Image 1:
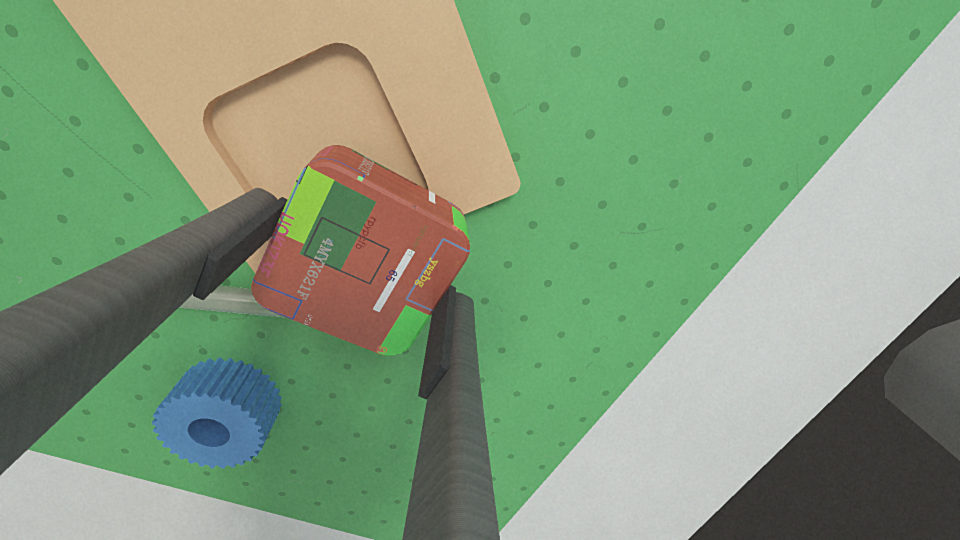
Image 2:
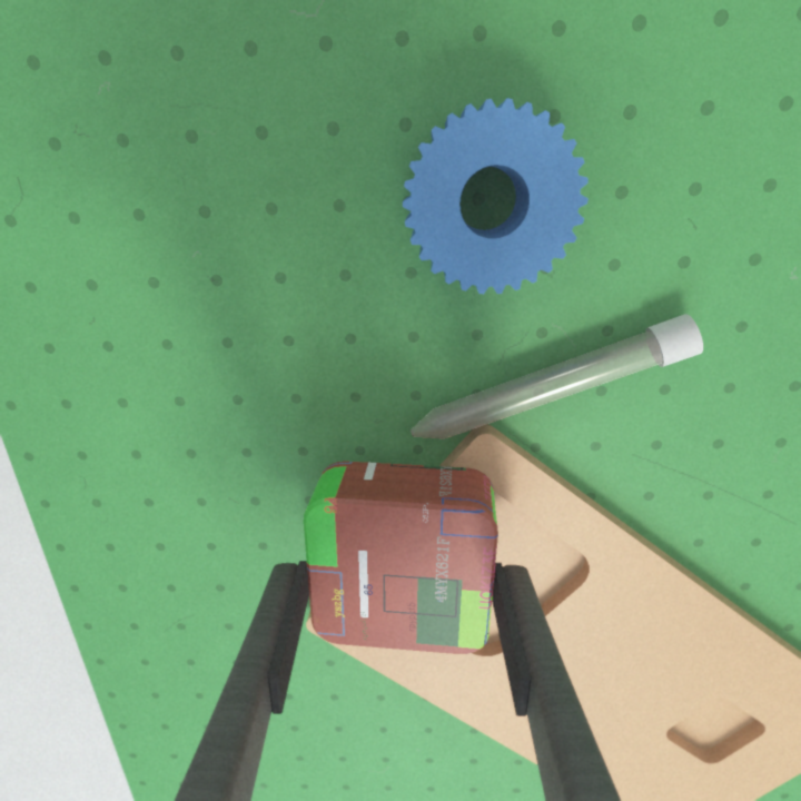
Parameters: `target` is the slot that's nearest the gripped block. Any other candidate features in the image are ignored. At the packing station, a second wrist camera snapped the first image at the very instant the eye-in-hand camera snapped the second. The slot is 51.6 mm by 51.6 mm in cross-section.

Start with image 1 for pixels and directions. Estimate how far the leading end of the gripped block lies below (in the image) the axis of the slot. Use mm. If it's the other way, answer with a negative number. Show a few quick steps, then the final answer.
Leading end at [369, 241], slot at [321, 160]
Gap along the axis ≈ 1.6 mm
Pushed straight in, it lands at [370, 239]
Its miss has a component of 80.3 px toward the bottom of the picture
Scale that way ≈ 3.14 px/mm
Offset = 80.3 / 3.14 = 25.6 mm
=> 25.6
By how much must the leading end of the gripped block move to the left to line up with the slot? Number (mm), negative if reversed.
11.3
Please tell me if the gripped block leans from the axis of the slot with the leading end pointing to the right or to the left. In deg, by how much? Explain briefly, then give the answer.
Leading end at [369, 241]
20 mm back along its center line: [360, 271]
If it were straight, that would be at [356, 271]
The difference has a component of 3.6 px to the right
At about 3.63 px/mm, that's 3.6 / 3.63 = 1.0 mm
Its rear end leans asin(1.0 / 20) = 3° that way, so its leading end points to the left
=> left, 3 deg
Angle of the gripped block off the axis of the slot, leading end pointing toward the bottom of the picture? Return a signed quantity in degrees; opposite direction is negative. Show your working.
Leading end at [369, 241]
20 mm back along its center line: [360, 271]
If it were straight, that would be at [356, 271]
The difference has a component of 0.8 px toward the bottom of the picture
At about 3.2 px/mm, that's 0.8 / 3.2 = 0.2 mm
Its rear end leans asin(0.2 / 20) = 1° that way, so its leading end points toward the top of the picture
=> -1
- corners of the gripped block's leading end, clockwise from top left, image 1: [327, 138], [470, 215], [402, 323], [269, 268]
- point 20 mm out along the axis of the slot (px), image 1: [299, 180]
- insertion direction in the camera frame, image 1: [-0.05, -0.46, 0.88]
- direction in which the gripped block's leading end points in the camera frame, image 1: [-0.10, -0.47, 0.88]
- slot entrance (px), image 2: [480, 577]
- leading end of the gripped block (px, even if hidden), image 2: [405, 535]
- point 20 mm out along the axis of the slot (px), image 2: [486, 627]
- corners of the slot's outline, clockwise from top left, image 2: [469, 474], [602, 567], [489, 664], [363, 586]
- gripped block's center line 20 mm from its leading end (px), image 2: [398, 582]
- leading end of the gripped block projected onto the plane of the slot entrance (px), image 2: [405, 531]
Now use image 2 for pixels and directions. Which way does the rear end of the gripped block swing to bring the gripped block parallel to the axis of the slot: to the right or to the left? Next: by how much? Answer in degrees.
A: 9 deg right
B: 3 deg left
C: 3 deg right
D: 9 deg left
C
